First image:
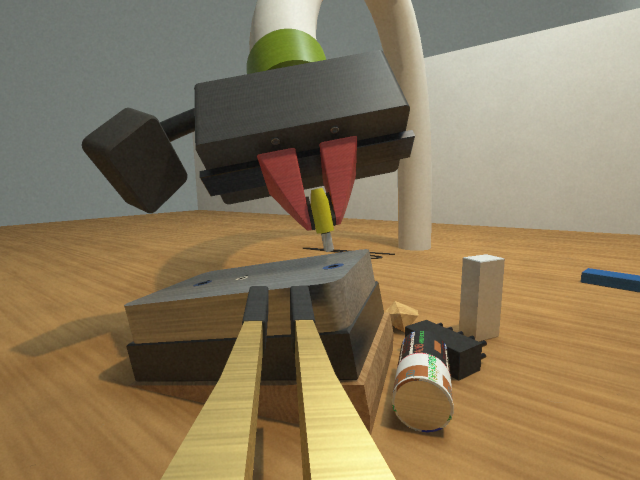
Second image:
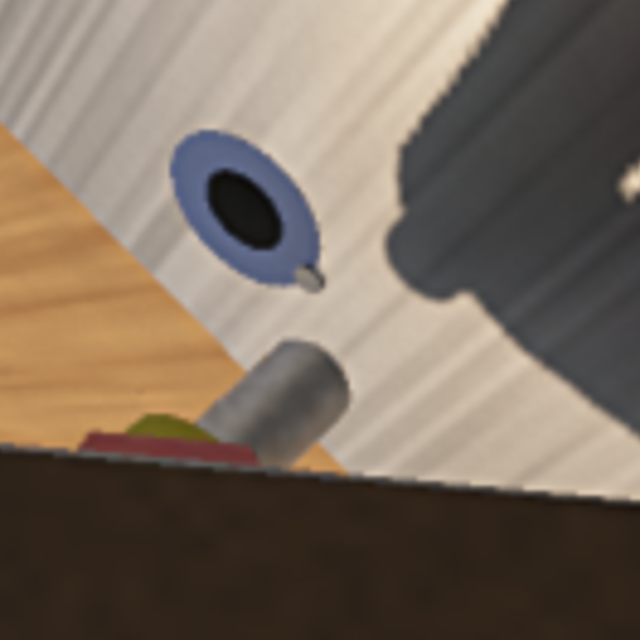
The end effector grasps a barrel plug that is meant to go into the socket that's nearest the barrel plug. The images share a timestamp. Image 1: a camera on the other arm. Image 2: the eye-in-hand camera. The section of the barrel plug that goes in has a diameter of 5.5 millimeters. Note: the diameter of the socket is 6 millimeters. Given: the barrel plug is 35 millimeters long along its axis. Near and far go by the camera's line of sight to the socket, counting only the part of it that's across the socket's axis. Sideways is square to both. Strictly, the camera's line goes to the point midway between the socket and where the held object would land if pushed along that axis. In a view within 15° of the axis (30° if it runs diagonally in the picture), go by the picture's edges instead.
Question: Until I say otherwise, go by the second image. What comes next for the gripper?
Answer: Move the barrel plug 10 mm up in the image and 4 mm away from the camera. Then slide it straight in.
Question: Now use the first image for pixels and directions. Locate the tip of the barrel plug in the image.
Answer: [329, 251]
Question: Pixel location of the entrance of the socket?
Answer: [333, 266]
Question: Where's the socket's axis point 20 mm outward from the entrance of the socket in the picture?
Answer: [325, 229]
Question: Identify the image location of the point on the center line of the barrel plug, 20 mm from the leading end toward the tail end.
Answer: [322, 215]
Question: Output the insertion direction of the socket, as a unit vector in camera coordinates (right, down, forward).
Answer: [0.20, 0.98, 0.10]
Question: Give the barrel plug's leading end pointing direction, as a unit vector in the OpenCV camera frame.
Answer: [0.20, 0.97, 0.11]
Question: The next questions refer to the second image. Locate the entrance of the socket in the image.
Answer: [244, 209]
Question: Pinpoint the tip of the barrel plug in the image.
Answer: [320, 369]
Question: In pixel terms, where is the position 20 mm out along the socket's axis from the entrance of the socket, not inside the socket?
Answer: [25, 404]
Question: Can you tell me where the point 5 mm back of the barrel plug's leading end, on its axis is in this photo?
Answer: [266, 420]
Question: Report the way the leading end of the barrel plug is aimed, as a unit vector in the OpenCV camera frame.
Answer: [0.66, -0.57, 0.49]
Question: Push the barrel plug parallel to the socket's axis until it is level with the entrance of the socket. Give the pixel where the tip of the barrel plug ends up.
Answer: [390, 301]
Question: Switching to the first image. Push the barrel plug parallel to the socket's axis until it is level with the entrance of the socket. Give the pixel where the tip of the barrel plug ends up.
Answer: [331, 263]
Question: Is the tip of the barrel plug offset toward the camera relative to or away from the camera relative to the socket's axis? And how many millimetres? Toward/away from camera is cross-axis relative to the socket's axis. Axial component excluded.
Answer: away, 11 mm
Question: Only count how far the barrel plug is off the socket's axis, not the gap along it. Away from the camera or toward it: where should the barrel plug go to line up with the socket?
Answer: Toward it
